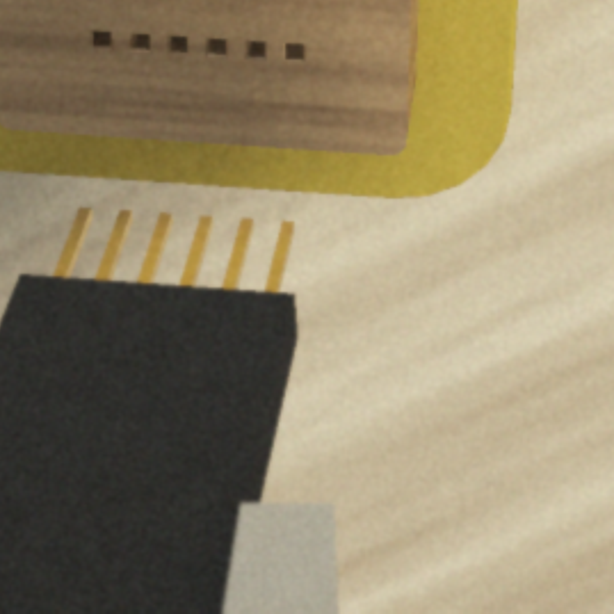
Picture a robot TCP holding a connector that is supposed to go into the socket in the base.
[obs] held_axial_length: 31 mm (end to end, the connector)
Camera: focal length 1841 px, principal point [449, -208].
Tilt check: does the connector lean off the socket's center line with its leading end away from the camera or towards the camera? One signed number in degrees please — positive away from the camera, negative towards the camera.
-7
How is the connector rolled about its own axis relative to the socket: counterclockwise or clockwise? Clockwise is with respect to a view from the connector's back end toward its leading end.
Counterclockwise
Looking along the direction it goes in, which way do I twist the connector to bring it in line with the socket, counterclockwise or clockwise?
Twist it 2° clockwise.
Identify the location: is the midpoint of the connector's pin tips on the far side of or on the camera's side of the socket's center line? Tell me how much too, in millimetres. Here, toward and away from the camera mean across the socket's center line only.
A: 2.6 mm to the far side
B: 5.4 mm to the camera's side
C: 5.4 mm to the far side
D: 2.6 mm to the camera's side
C
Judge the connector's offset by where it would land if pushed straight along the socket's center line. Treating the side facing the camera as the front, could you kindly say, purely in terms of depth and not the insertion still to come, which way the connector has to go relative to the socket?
Toward the front
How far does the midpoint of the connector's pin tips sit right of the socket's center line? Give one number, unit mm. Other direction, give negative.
2.9
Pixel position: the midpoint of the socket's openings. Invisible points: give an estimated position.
[197, 46]
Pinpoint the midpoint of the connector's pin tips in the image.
[186, 218]
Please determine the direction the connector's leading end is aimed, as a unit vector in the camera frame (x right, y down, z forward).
[0.10, -0.51, 0.85]
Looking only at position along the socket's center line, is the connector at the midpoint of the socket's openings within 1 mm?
No
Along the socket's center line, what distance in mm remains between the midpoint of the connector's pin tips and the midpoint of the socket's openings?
10.1 mm
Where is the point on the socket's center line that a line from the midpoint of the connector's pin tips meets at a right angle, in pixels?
[165, 135]
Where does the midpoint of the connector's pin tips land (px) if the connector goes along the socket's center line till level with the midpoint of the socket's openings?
[216, 125]
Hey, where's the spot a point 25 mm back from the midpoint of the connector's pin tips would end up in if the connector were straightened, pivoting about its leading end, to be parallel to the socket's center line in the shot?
[86, 531]
